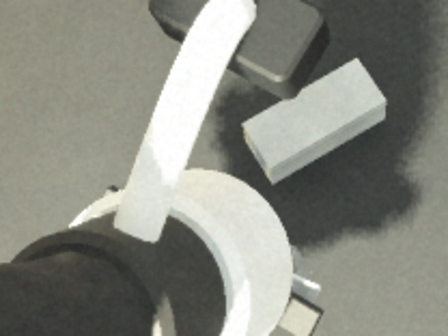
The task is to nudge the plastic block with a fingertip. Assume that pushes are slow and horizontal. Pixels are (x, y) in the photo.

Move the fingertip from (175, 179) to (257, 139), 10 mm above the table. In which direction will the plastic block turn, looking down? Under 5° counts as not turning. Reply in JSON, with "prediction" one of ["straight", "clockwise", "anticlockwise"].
{"prediction": "straight"}
